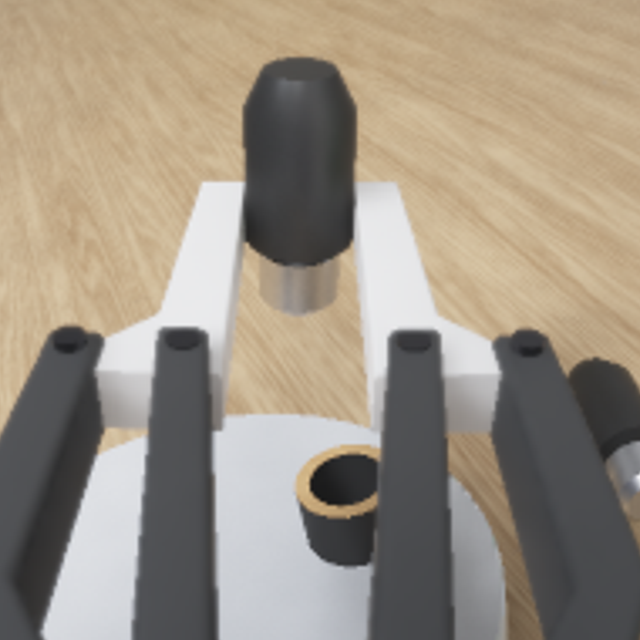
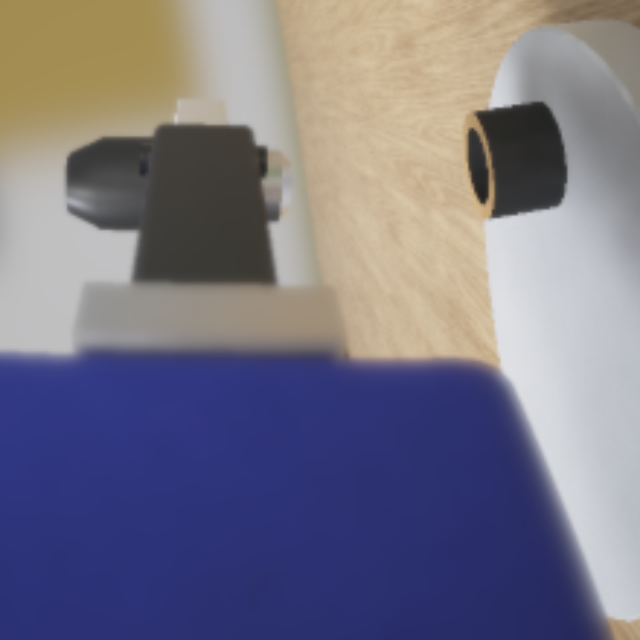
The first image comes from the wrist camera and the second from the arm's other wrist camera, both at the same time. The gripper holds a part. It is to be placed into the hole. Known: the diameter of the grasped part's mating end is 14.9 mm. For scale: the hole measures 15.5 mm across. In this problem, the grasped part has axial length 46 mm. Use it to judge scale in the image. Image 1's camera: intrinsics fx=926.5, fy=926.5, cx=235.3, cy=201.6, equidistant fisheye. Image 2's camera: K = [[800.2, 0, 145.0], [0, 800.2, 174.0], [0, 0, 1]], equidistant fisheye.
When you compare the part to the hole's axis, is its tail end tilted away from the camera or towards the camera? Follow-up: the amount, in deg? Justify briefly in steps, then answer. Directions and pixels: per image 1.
If it were straight, the part would be seen about 58° from end-on
It's seen about 57° from end-on
Its tail end leans 58 - 57 = 1° towards the camera, so its tip points away from the camera
Answer: 1° towards
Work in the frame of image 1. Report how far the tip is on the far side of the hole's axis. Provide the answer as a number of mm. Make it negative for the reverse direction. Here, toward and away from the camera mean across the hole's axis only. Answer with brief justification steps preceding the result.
Image 1: tip at [299, 301], hole at [346, 479]
Image 2: tip at [288, 186], hole at [477, 166]
Let g be the gap along the axis, d the offset away from image 1's camera, and s the offset to the right in image 1
s ≈ -1.7 mm
In image 1 it looks 34.5 mm out along the axis: 0.73 g + 0.68 d = 34.5
In image 2 it looks 39.1 mm out along the axis: 0.97 g + 0.24 d - 0.09 s = 39.1
Solving: g = 37.6 mm, d = 10.4 mm
Answer: 10.4
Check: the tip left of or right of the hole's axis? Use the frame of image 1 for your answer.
left
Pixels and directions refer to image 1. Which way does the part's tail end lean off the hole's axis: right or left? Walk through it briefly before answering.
Tip at [299, 301]
30 mm back along its center line: [299, 154]
If it were straight, that would be at [266, 156]
The difference has a component of 33.3 px right
At about 5.77 px/mm, that's 33.3 / 5.77 = 5.8 mm
Its tail end leans asin(5.8 / 30) = 11° that way, so its tip points left
Answer: right
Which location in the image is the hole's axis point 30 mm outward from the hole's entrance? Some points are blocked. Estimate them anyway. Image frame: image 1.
[321, 362]
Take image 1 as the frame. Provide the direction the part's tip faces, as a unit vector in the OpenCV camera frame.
[0.03, 0.90, 0.44]
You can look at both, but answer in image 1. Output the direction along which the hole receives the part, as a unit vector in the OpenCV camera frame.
[0.22, 0.88, 0.42]
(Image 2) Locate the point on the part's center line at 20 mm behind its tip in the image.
[192, 184]
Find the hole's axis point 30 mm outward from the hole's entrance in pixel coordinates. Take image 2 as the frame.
[330, 190]
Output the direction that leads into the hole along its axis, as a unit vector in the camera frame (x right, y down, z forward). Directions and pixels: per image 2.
[0.98, -0.16, -0.15]
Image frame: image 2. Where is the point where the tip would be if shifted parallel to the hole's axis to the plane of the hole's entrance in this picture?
[464, 158]
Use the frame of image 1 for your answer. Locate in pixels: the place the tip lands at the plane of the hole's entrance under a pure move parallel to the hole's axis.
[332, 449]
